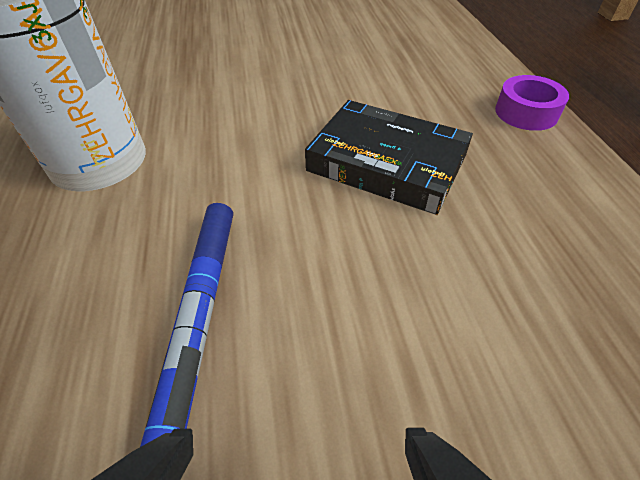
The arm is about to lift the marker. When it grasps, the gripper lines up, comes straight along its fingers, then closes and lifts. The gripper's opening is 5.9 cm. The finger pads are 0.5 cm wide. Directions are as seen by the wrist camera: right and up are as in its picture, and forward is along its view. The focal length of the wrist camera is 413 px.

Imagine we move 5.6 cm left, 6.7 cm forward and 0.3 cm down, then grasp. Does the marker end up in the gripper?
Yes.
